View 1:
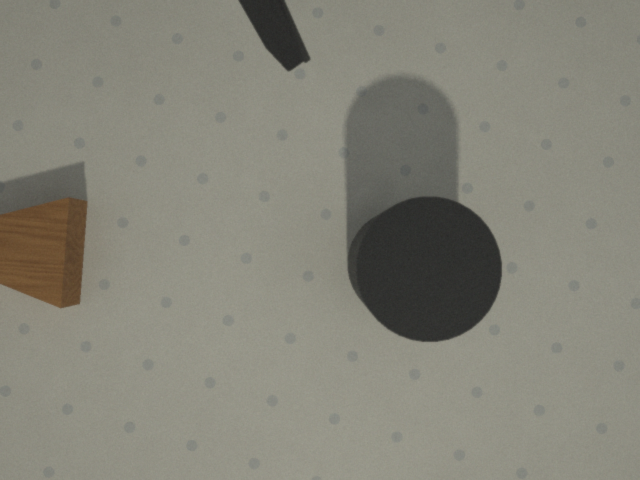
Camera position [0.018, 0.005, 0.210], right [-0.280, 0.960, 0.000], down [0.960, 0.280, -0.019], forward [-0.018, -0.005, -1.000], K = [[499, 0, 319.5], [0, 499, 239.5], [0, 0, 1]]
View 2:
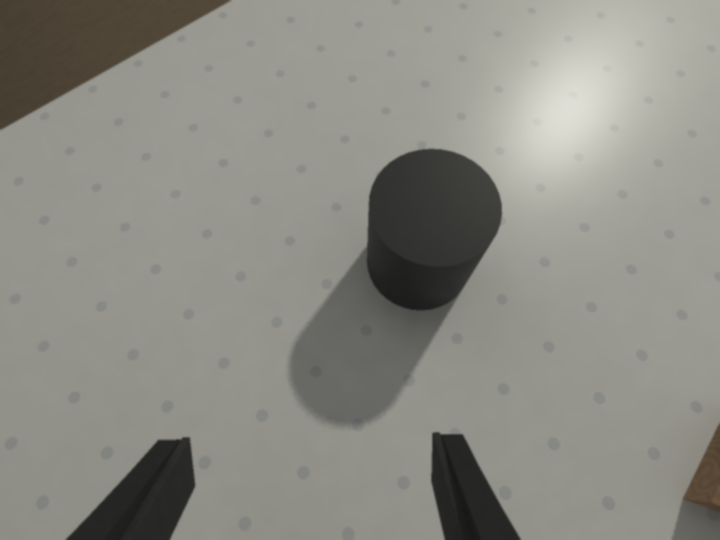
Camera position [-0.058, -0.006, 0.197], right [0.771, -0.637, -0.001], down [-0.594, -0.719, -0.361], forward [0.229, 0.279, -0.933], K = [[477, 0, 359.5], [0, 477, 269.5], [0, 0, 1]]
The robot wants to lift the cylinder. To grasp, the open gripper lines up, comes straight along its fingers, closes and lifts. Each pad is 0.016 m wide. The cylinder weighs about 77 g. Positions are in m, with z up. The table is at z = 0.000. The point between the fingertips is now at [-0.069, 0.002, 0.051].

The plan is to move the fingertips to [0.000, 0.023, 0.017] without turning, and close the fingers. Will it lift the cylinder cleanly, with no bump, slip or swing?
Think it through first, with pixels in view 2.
Open fingertips: [340, 297] and [511, 294]
Their height above the table: 0.017 m
Way in: clear.
The fingers overlap it by 0.014 m from their tips.
They only catch its edge, so the first finger pushes it aside.
Answer: No.

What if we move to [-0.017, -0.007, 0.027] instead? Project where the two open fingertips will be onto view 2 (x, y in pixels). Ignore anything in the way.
[354, 380] and [546, 376]
